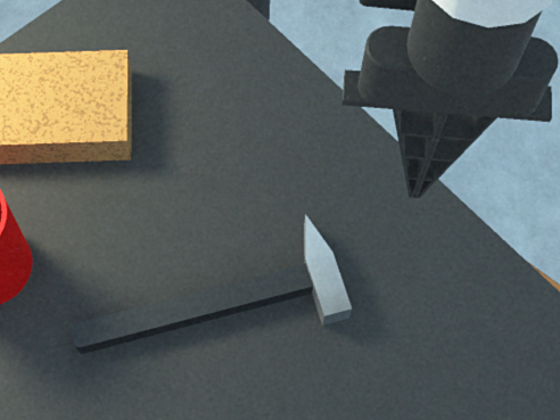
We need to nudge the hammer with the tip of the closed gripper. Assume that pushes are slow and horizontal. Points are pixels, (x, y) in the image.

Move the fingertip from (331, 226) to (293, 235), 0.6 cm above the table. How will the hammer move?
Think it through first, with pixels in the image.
In the image, it goes mostly left.
The center of mass is at (307, 281).
The push's line passes above the center of mass.
Pushing left, above the center of mass, turns it counterclockwise.
Answer: It slides, and turns counterclockwise by about 25° (seen from above).
